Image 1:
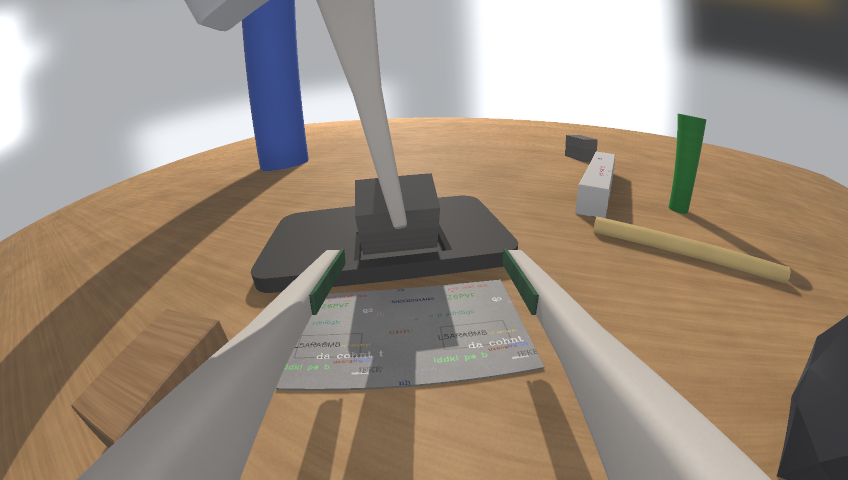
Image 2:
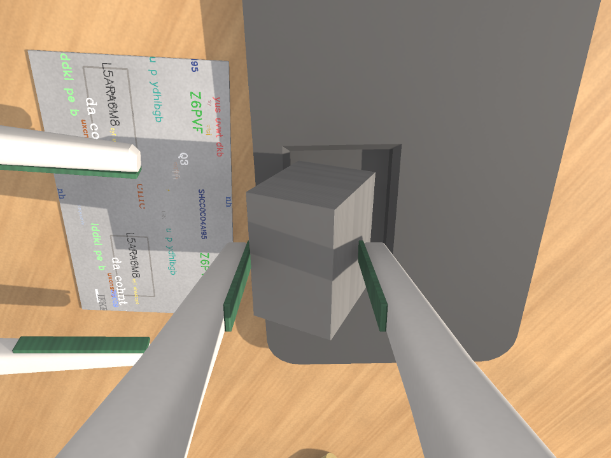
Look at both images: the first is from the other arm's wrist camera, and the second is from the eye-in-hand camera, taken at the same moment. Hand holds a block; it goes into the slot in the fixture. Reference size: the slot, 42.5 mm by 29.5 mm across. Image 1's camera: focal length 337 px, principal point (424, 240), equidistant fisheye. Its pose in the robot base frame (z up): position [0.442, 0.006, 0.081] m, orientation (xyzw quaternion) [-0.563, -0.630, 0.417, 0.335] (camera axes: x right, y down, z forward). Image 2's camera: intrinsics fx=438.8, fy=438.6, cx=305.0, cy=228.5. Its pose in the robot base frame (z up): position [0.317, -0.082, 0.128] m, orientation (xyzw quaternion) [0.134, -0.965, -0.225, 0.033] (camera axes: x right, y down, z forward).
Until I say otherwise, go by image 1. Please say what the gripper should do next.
Tilt the block's rear end 26.5 degrees away from the camera, pivoting on its leading end. Then push it straight in.
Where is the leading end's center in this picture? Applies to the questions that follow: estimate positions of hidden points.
(398, 233)
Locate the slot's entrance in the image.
(400, 240)
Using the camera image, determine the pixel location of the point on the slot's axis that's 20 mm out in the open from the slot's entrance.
(397, 203)
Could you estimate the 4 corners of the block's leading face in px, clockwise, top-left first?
(361, 219), (430, 213), (437, 247), (363, 255)
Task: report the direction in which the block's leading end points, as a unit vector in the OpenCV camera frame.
[-0.02, 0.62, 0.78]
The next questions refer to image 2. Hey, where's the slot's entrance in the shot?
(340, 220)
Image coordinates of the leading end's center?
(333, 224)
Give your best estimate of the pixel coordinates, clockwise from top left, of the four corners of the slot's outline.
(289, 152), (394, 150), (384, 278), (293, 280)
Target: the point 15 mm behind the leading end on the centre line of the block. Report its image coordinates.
(311, 246)
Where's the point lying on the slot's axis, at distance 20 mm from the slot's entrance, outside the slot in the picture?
(346, 252)
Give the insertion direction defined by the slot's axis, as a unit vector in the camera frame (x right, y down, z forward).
[0.00, -0.44, 0.90]
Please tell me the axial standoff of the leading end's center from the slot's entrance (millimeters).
5.2
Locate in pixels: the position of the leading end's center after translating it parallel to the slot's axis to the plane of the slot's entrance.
(332, 217)
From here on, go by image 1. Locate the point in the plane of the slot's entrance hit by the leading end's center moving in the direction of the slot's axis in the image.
(398, 242)
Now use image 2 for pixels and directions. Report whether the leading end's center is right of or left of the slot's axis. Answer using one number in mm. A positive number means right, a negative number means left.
-2.1
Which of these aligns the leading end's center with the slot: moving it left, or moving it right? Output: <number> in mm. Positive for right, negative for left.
2.1
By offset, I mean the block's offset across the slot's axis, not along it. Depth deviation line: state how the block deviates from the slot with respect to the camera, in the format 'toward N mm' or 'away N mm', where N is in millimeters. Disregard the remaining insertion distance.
toward 1.3 mm
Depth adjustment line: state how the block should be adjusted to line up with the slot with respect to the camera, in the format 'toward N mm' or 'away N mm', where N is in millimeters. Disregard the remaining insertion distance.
away 1.3 mm
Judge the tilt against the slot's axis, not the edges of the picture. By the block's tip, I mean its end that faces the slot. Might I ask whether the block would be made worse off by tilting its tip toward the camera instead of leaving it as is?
No
